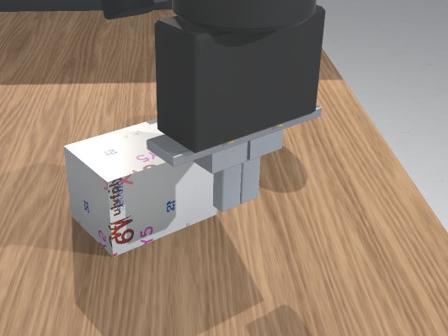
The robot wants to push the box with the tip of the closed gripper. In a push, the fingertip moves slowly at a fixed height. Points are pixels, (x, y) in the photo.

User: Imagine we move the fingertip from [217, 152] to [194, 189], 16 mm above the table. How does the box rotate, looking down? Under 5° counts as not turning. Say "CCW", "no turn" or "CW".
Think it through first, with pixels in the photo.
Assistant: In the photo, it goes mostly down.
The center of mass is at [142, 181]. Projected to the push's height, it's at [143, 194].
The push's line passes right of the center of mass.
Pushing down, right of the center of mass, turns it clockwise.
Answer: CW
